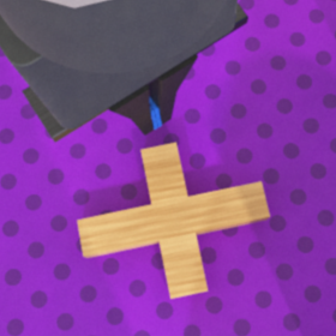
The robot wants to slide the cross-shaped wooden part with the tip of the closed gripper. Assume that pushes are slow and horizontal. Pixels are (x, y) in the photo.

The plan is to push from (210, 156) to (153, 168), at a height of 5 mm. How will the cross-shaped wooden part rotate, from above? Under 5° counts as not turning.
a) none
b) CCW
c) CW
b
